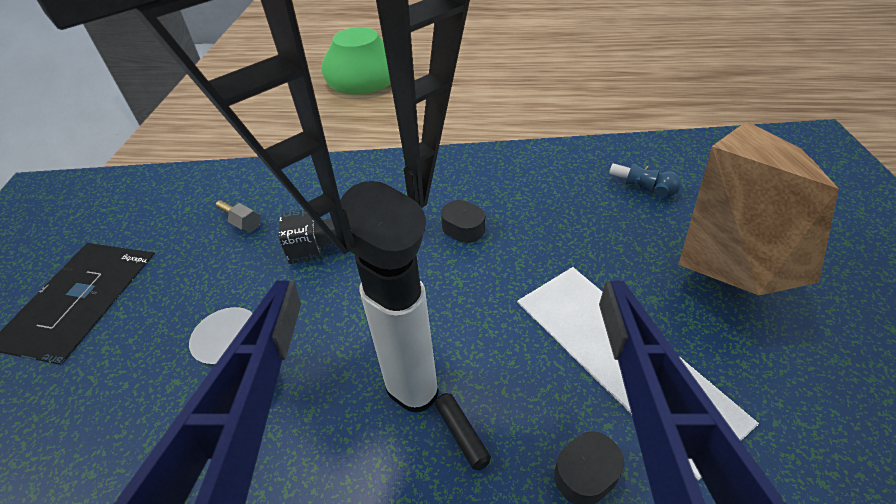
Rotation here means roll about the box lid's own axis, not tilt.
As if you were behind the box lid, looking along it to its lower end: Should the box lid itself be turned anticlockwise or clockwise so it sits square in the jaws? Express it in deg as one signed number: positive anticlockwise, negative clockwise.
-21.2
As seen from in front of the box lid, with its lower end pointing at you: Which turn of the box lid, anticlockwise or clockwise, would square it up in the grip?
anticlockwise
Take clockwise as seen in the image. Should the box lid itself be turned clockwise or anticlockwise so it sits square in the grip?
clockwise
